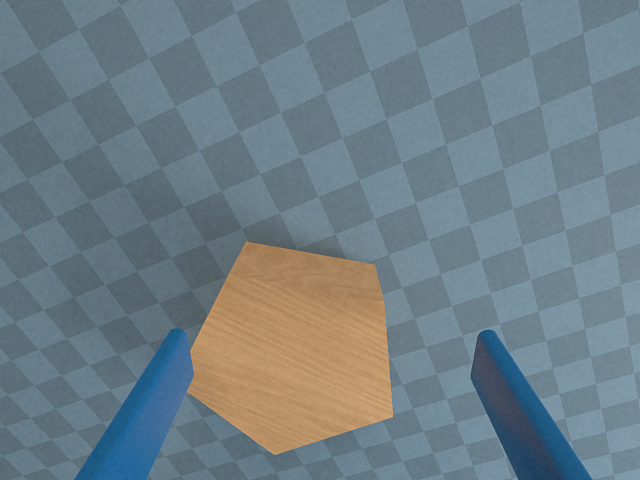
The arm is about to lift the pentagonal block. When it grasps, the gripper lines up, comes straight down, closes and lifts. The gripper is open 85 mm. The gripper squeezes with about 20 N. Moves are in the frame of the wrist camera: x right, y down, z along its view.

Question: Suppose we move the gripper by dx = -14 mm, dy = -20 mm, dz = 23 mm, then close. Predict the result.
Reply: It's held firmly, and lifts cleanly.

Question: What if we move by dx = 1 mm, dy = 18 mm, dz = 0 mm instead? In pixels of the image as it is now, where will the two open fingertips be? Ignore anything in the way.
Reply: (193, 411) and (474, 414)

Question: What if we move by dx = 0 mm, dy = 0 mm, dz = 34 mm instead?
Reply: (221, 327) and (437, 328)
